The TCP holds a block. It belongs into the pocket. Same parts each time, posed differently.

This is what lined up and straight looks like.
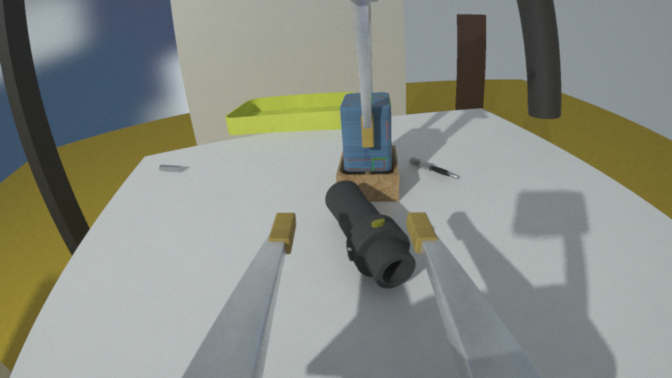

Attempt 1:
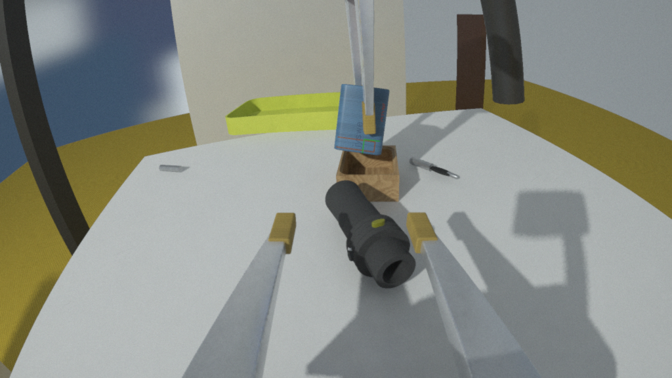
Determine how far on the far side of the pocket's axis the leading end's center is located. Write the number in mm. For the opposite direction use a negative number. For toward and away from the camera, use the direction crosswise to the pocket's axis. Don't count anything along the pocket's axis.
+4.3

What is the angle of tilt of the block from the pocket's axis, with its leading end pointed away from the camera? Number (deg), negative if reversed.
-14

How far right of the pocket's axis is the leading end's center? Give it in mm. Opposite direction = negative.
-7.4

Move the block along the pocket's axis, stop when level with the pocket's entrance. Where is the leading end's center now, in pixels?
[359, 157]

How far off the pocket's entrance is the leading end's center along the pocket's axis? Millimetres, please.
8.0 mm
